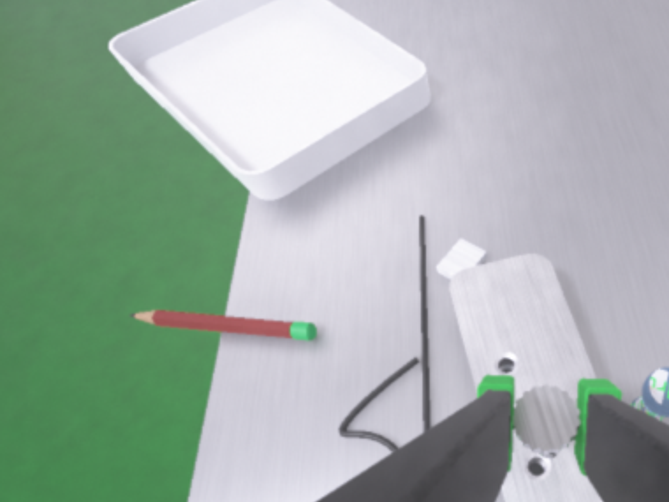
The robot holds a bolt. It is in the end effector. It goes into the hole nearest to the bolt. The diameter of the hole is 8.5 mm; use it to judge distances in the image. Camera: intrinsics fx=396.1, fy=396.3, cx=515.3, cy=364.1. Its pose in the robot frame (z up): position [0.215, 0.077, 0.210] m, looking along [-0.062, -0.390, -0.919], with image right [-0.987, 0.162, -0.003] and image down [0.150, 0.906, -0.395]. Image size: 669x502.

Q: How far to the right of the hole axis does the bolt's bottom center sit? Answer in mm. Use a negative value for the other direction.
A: 3.1

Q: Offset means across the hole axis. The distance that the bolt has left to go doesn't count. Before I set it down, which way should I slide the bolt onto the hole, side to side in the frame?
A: Left

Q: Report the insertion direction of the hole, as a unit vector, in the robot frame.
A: [0.00, 0.00, -1.00]

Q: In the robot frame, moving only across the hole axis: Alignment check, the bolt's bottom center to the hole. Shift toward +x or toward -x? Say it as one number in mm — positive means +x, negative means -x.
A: 3.4

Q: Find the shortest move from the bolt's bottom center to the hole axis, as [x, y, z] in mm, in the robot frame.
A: [3.4, 1.6, 0.0]

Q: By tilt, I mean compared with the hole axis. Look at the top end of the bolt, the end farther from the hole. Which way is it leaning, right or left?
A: Left

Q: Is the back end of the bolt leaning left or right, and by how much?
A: Left, 5°
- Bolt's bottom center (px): (548, 449)
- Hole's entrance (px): (537, 466)
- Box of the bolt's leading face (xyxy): [538, 439, 558, 459]
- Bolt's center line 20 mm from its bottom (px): (547, 437)
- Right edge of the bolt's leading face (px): (558, 448)

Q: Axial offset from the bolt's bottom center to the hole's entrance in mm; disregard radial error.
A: Hard to tell when looking along the axis: about 19 to 38 mm. A look from the side would settle it.
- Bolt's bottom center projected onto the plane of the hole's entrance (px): (544, 461)
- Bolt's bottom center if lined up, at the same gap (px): (540, 454)
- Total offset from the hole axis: 3.8 mm
